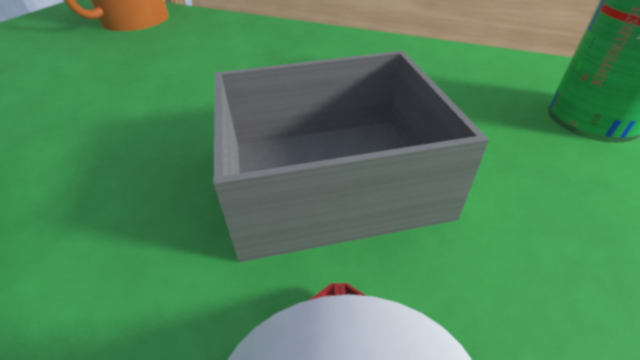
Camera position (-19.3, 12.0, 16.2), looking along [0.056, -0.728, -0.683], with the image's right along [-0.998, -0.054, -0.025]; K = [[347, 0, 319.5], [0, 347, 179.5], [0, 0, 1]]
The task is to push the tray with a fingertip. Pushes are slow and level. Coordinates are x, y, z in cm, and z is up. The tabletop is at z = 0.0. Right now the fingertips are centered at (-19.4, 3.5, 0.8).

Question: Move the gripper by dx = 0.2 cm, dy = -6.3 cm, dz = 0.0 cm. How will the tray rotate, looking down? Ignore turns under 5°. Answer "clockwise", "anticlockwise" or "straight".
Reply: straight
